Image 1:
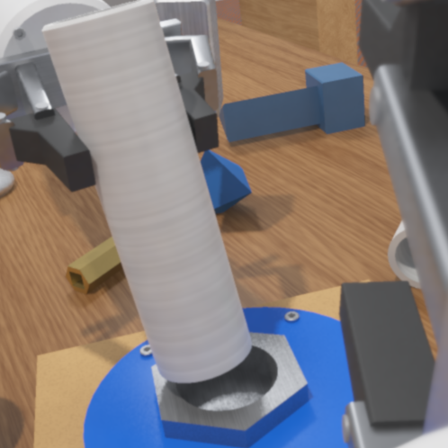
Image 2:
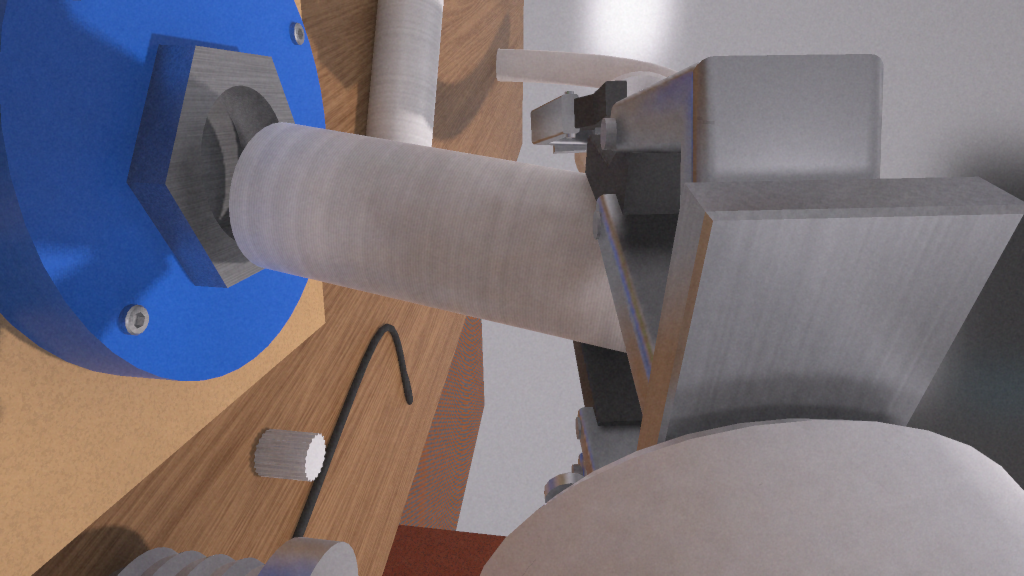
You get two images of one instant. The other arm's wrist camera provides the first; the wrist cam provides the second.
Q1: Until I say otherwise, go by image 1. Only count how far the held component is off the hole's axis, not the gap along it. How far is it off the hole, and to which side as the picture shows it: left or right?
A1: 7.0 mm to the left
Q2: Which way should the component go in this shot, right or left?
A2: It should go right.
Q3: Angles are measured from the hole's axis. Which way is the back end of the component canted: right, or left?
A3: It's canted left.
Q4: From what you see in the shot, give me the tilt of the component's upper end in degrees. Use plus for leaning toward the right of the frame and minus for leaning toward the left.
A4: -7°
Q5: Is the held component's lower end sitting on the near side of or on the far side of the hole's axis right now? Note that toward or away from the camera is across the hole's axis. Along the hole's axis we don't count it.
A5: Far side
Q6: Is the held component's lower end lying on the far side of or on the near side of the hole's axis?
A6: Far side
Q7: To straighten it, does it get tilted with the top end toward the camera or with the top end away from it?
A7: Top toward
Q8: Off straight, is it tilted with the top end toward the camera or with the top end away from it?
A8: Top away
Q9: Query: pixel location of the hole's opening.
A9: (226, 374)
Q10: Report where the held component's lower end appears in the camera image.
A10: (204, 354)
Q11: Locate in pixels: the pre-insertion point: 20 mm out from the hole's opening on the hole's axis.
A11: (220, 332)
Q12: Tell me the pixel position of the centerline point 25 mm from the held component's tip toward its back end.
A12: (186, 296)
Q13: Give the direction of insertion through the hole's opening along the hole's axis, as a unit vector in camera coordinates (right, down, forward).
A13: [0.11, 0.88, 0.47]
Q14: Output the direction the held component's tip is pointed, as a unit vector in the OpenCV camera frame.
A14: [0.24, 0.91, 0.34]
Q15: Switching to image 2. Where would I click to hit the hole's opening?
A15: (250, 167)
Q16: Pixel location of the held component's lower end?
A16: (281, 197)
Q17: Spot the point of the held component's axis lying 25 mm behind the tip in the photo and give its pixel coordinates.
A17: (370, 215)
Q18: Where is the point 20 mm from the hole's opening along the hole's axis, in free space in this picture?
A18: (325, 170)
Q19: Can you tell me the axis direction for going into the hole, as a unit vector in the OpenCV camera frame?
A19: [-0.99, -0.06, 0.10]
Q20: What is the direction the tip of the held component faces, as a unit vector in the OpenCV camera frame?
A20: [-0.95, -0.21, 0.21]
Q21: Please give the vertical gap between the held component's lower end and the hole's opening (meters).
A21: 0.0094 m
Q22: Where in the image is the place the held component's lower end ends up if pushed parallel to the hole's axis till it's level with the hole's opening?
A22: (246, 195)
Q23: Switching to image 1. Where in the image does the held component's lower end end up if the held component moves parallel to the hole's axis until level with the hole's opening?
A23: (208, 373)
